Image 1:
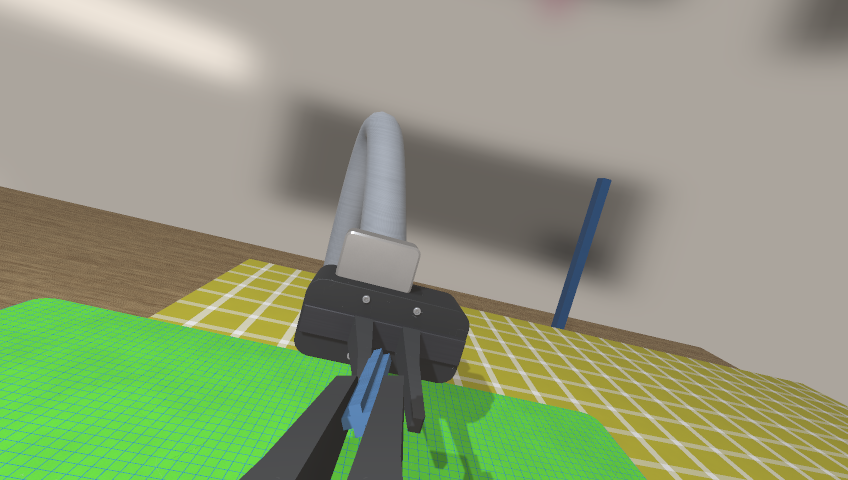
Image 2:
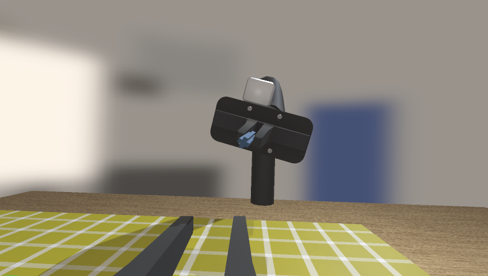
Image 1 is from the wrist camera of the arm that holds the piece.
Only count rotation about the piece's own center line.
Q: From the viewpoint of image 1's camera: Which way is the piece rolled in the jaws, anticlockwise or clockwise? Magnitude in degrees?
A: 13° anticlockwise

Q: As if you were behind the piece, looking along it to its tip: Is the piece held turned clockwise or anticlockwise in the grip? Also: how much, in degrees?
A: 13° anticlockwise

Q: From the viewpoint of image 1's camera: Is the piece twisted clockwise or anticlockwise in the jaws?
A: Anticlockwise
